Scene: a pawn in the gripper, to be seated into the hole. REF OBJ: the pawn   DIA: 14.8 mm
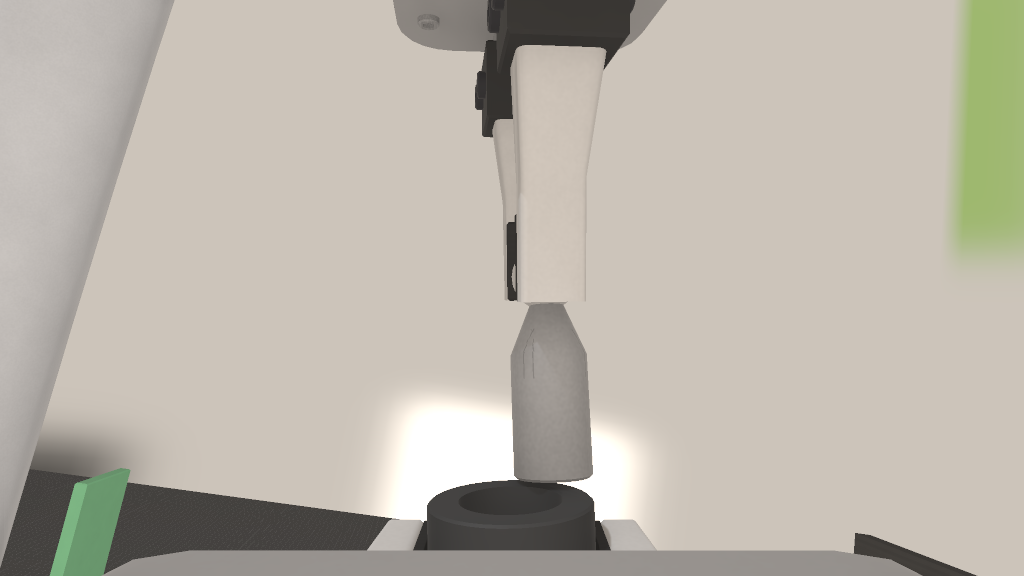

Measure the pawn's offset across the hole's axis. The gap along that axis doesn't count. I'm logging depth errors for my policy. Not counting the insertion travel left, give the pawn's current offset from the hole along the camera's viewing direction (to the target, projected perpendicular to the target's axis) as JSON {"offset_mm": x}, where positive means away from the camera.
{"offset_mm": 12.2}
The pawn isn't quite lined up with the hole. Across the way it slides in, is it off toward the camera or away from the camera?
away
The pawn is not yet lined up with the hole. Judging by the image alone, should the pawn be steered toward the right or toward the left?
Toward the left
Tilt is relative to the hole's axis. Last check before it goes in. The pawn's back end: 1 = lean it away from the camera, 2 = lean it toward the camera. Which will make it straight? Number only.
2
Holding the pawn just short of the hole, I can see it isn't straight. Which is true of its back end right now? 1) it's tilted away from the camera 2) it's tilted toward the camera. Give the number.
1
